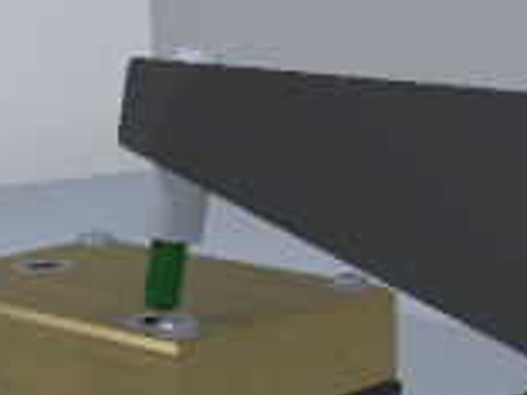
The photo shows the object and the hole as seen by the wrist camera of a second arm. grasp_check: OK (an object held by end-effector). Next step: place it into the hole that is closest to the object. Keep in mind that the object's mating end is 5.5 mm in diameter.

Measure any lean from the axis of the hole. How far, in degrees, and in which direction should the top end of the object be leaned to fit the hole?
11° to the left
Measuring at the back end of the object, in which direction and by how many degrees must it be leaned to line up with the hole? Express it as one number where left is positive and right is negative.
+11°
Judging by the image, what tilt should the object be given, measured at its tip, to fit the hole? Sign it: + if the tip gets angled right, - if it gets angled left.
11°
